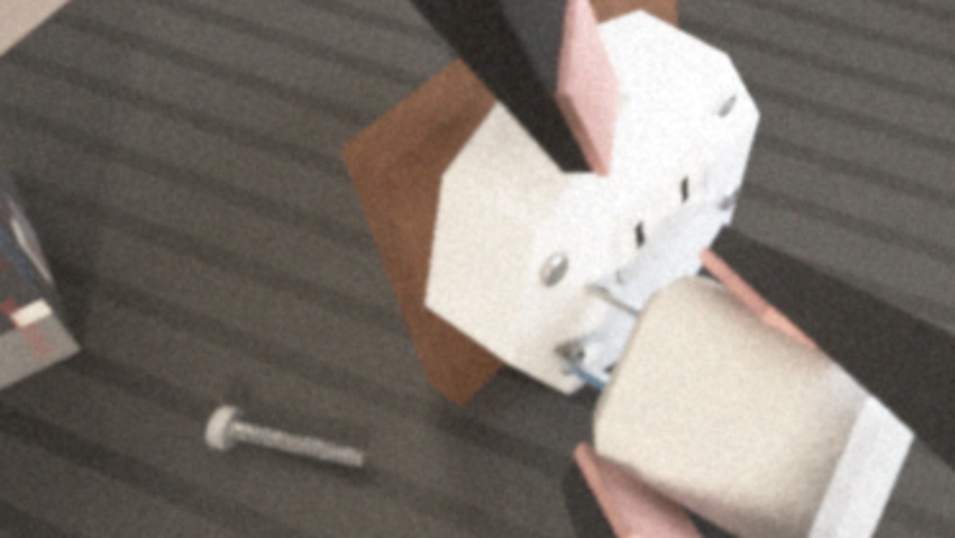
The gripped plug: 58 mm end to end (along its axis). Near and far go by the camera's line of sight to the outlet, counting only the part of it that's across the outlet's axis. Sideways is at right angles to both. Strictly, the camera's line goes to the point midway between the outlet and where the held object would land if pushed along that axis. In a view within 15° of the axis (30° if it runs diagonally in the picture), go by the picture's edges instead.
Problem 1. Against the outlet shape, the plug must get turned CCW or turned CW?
CW
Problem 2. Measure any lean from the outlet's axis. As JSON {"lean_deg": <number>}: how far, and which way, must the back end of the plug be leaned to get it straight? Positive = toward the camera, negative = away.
{"lean_deg": -4}
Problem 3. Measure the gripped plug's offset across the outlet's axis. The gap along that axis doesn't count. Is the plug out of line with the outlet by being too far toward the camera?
Yes
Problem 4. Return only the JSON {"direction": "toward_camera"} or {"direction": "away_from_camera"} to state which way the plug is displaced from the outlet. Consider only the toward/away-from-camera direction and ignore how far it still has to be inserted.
{"direction": "toward_camera"}
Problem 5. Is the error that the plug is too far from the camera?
No
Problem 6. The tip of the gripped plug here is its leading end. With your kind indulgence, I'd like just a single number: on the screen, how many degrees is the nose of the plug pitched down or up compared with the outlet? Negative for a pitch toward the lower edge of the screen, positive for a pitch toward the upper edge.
-5°
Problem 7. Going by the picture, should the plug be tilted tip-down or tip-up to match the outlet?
tip-up
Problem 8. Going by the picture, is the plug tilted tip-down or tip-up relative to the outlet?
tip-down
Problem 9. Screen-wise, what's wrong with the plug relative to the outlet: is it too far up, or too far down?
It's too far down on the screen.
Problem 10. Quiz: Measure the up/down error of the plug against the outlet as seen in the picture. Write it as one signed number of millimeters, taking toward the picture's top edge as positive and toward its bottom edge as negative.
-24.0 mm
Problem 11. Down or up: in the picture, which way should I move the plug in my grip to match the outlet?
up
